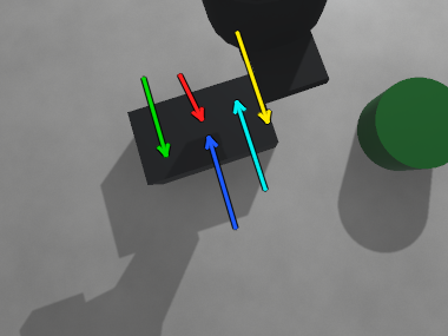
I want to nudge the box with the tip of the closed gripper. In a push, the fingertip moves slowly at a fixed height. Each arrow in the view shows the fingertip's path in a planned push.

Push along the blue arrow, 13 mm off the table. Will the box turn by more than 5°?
No
